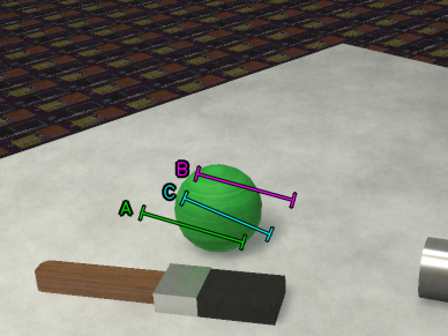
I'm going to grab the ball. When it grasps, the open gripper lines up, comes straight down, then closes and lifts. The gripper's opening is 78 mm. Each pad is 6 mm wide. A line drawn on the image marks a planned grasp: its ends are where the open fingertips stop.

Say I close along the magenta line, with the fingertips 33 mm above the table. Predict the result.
A finger catches its edge, and pushes it aside.
